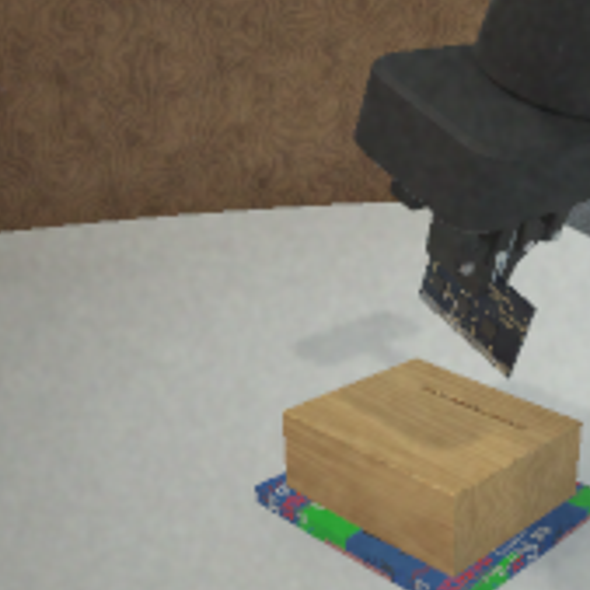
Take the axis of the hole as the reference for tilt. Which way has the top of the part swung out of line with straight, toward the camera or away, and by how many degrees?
Toward the camera, 18.9°
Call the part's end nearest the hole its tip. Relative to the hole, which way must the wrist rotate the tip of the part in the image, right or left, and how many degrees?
Right, 11.7 degrees
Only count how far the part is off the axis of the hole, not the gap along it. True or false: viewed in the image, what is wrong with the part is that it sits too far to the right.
False
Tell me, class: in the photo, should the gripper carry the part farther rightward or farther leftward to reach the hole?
It should carry it farther rightward.
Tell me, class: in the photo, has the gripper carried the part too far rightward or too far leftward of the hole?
It has carried it too far leftward.
